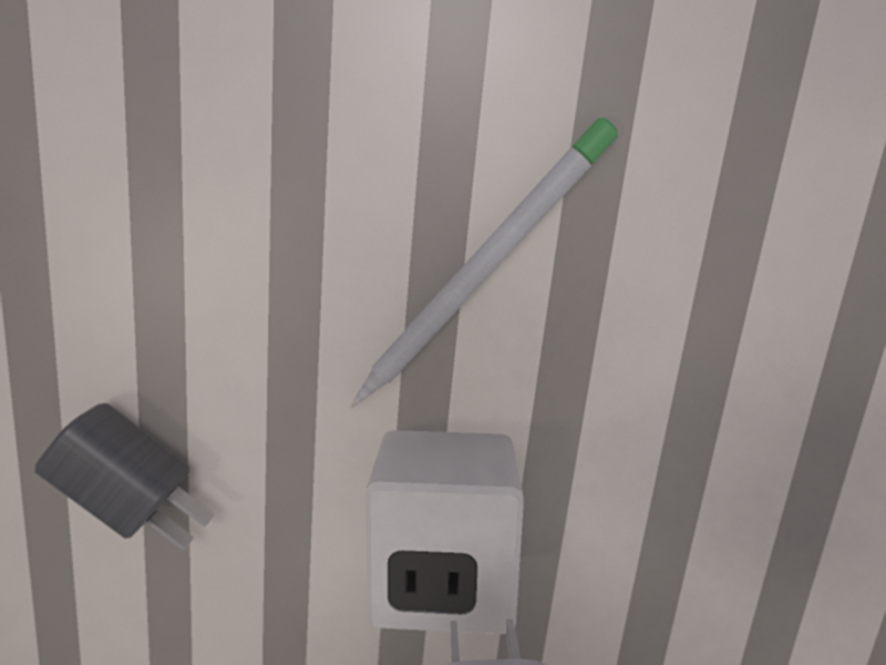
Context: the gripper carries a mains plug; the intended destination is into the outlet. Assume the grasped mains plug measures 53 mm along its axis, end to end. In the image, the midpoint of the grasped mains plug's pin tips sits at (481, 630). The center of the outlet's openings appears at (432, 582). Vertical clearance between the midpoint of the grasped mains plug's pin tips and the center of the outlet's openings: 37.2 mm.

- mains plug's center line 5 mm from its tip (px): (483, 647)
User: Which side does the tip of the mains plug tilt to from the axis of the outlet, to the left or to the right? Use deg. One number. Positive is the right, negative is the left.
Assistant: -3
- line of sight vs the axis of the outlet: 39°
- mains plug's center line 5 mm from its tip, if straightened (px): (482, 647)
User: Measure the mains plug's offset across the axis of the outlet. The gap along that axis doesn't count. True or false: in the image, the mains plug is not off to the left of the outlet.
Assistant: True
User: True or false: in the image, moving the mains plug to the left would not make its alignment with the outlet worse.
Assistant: True
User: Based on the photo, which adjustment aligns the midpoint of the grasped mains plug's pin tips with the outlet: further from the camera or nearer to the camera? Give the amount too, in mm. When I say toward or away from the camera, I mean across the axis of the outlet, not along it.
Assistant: further, 17.6 mm
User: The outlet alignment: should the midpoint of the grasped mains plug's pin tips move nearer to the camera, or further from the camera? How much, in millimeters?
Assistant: further, 17.6 mm
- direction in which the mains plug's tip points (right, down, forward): [-0.01, -0.25, 0.97]
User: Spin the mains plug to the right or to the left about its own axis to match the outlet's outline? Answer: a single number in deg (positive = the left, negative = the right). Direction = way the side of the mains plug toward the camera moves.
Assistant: -2
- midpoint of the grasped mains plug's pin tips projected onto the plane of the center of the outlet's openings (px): (477, 533)
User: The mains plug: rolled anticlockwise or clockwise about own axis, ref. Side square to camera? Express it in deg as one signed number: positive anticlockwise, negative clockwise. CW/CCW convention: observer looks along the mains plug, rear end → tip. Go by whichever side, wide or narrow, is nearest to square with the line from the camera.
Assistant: -5
